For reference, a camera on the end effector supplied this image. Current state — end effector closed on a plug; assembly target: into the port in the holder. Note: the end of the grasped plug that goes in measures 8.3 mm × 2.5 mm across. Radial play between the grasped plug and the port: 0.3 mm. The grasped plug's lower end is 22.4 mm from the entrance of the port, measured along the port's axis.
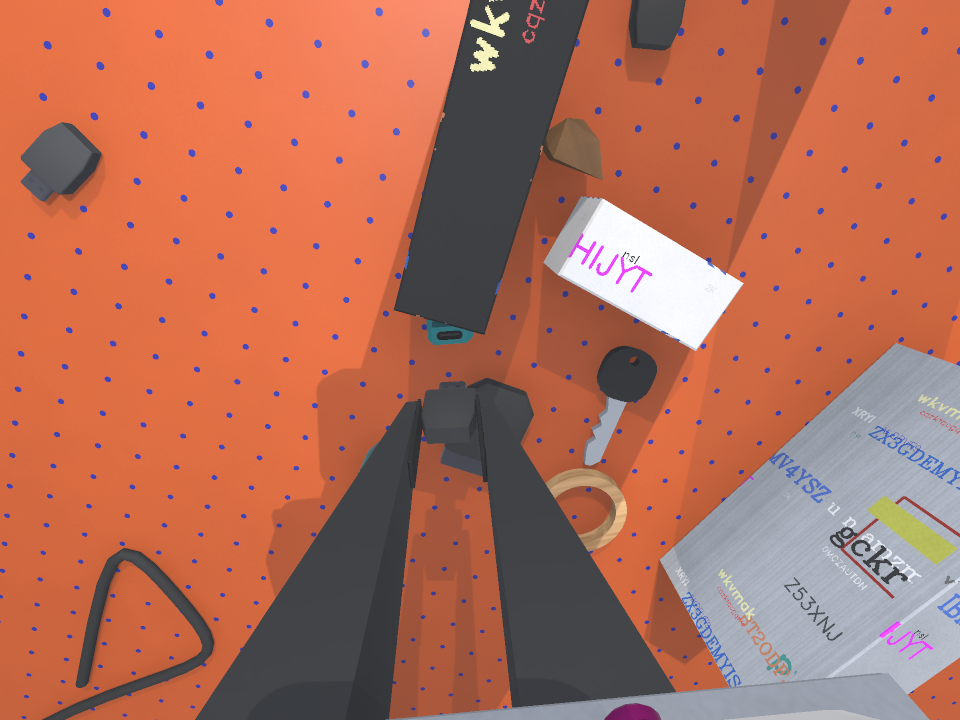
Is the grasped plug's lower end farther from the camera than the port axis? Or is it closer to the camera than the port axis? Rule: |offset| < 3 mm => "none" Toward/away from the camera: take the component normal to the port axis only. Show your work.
Tip at x=452, y=384, port at x=449, y=335
Gap along the axis ≈ 22.4 mm
Pushed straight in, it lands at x=452, y=359
Its miss has a component of 24.3 px farther from the camera
Scale that way ≈ 2.78 px/mm
Offset = 24.3 / 2.78 = 8.7 mm
Answer: Farther
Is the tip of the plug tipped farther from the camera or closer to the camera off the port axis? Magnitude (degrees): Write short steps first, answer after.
Tip at x=452, y=384
20 mm back along its center line: x=448, y=423
If it were straight, that would be at x=452, y=413
The difference has a component of 10.1 px farther from the camera
At about 3.4 px/mm, that's 10.1 / 3.4 = 3.0 mm
Its rear end leans asin(3.0 / 20) = 9° that way, so its tip points closer to the camera
Answer: 9° closer
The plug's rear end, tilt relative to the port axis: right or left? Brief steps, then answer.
Tip at x=452, y=384
20 mm back along its center line: x=448, y=423
If it were straight, that would be at x=452, y=413
The difference has a component of 3.9 px left
At about 3.79 px/mm, that's 3.9 / 3.79 = 1.0 mm
Its rear end leans asin(1.0 / 20) = 3° that way, so its tip points right
Answer: Left
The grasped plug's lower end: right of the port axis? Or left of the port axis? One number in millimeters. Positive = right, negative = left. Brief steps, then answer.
Tip at x=452, y=384, port at x=449, y=335
Gap along the axis ≈ 22.4 mm
Pushed straight in, it lands at x=452, y=359
Its miss has a component of 3.3 px right
Scale that way ≈ 2.93 px/mm
Offset = 3.3 / 2.93 = 1.1 mm
Answer: 1.1
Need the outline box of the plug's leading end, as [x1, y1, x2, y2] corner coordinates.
[439, 380, 466, 388]
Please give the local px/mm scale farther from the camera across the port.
2.8
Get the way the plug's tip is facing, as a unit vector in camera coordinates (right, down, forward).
[0.00, -0.47, 0.88]
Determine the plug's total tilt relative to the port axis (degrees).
9
